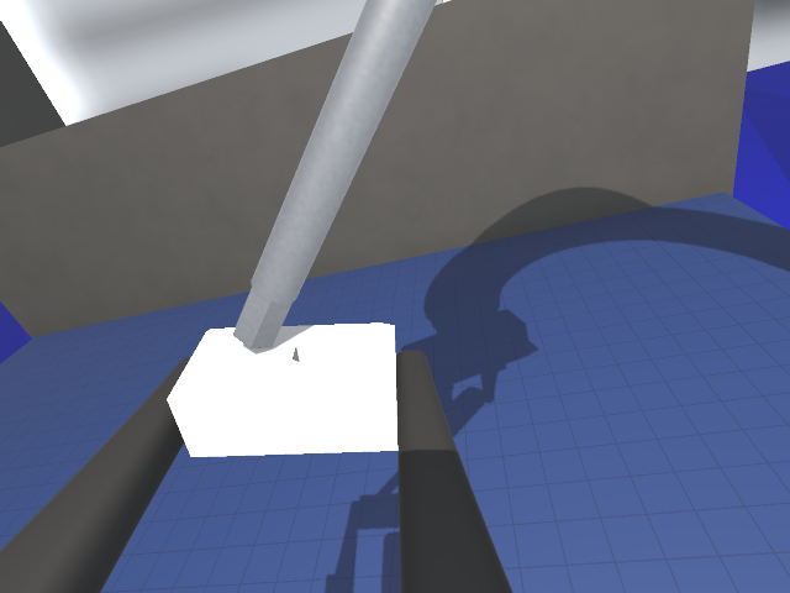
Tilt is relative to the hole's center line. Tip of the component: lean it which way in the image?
Right
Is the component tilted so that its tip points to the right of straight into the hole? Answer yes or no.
no
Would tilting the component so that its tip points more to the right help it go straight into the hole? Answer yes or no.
yes
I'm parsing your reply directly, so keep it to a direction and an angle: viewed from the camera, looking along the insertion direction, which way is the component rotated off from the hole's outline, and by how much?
counterclockwise 5.2°
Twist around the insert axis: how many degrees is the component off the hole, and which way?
5.2°, counterclockwise
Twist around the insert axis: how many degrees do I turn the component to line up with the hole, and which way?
5.2°, clockwise
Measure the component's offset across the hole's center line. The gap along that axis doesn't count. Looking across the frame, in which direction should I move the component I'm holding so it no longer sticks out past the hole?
To the right.
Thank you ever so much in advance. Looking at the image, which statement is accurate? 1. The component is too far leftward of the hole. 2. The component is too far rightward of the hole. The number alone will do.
1
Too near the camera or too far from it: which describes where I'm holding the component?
Too far from it.
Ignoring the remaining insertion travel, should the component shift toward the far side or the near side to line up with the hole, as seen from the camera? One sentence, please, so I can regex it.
It should shift toward the near side.
